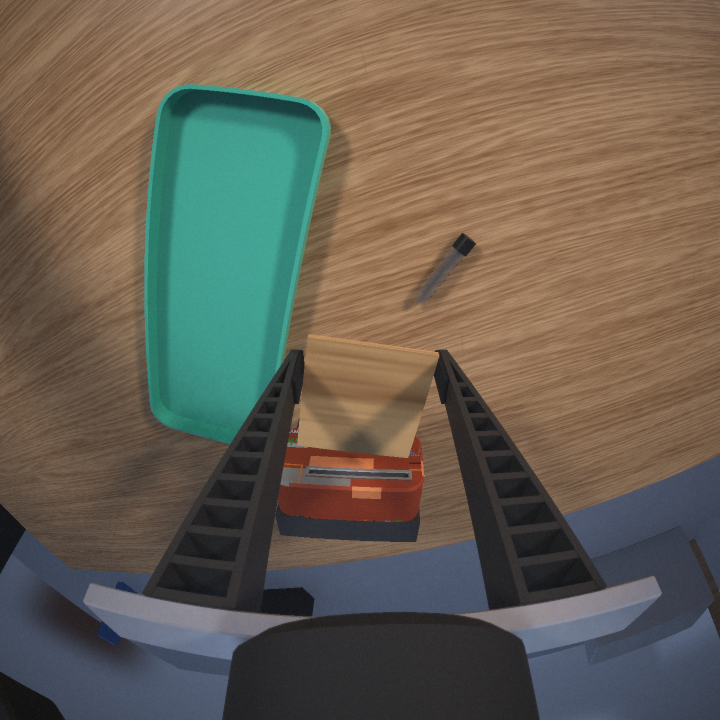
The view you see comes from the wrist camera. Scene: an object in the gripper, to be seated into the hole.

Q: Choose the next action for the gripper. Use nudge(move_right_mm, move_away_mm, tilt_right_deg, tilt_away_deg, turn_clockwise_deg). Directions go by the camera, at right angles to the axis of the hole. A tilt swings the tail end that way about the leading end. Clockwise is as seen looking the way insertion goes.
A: nudge(2.8, 10.5, -8, -2, 3)
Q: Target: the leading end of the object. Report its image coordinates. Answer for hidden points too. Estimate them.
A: (353, 450)
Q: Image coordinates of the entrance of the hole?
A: (358, 473)
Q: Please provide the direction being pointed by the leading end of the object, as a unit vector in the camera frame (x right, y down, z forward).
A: [-0.16, 0.85, 0.50]
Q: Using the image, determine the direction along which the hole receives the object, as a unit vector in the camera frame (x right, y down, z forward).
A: [-0.01, 0.85, 0.53]
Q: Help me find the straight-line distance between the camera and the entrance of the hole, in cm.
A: 22.3 cm
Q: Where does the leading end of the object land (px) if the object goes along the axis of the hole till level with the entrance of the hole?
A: (353, 488)
